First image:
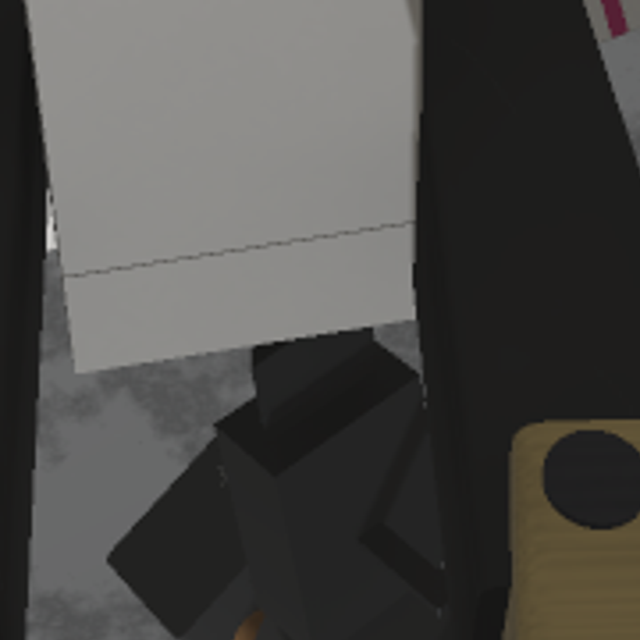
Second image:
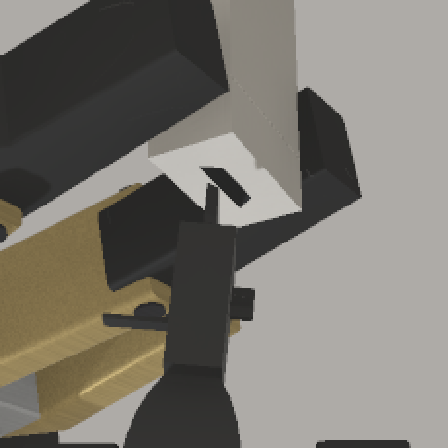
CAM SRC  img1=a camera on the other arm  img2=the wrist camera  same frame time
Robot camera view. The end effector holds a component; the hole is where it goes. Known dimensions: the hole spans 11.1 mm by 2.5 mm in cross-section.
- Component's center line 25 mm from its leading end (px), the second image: (191, 402)
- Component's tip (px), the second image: (213, 204)
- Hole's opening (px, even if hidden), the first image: (232, 279)

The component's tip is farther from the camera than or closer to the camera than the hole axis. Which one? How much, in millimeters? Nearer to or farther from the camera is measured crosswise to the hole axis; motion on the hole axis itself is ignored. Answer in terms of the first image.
Farther, 0.7 mm

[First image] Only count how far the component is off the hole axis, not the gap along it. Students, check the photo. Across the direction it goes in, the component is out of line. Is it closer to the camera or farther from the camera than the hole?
Farther

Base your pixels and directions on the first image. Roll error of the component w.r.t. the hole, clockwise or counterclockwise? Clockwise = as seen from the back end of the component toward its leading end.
Clockwise

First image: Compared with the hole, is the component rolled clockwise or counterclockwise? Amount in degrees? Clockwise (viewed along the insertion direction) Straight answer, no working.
Clockwise, 27 degrees
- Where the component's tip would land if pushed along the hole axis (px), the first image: (300, 267)
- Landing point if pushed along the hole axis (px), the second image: (213, 169)
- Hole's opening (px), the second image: (228, 185)
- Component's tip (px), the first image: (302, 324)
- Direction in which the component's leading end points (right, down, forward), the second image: [0.09, -0.92, 0.38]

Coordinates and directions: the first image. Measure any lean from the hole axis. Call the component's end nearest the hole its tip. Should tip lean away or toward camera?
toward

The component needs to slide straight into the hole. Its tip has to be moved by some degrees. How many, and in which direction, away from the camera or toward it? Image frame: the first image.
2 degrees, toward the camera.
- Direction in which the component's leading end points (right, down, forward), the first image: [-0.16, -0.82, -0.54]

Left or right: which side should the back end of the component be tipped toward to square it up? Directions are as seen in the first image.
Left

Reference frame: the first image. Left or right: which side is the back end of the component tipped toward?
Right
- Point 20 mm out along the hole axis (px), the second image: (230, 339)
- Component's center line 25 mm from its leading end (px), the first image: (356, 599)
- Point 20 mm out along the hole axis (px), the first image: (246, 506)

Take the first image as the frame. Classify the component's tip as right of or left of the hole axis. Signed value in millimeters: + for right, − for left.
+4.0

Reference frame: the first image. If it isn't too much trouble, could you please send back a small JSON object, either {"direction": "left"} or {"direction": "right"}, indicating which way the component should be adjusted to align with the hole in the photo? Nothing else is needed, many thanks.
{"direction": "left"}
